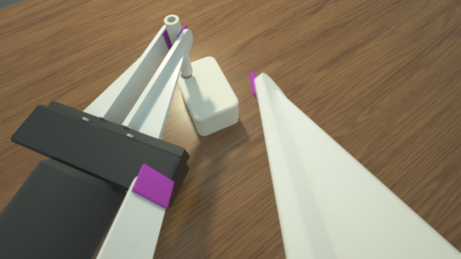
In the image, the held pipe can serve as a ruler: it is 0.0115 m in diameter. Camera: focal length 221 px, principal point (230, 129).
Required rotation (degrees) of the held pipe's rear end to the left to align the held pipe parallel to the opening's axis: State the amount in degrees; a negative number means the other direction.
0
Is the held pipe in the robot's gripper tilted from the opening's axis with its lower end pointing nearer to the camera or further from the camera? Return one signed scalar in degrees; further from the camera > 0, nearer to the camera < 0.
1
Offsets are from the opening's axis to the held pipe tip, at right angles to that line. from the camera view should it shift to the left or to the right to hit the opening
to the left
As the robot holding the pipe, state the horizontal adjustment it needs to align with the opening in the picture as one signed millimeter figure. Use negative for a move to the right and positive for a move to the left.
+1.8 mm
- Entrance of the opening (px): (186, 74)
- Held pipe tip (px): (187, 71)
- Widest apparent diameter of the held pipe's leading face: 12 px
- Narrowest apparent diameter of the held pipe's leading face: 9 px
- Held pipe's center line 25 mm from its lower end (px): (181, 52)
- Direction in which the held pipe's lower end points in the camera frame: [0.03, 0.43, 0.90]
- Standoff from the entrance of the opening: 6.8 mm
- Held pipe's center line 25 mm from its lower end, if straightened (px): (181, 52)
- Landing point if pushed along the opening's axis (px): (188, 76)
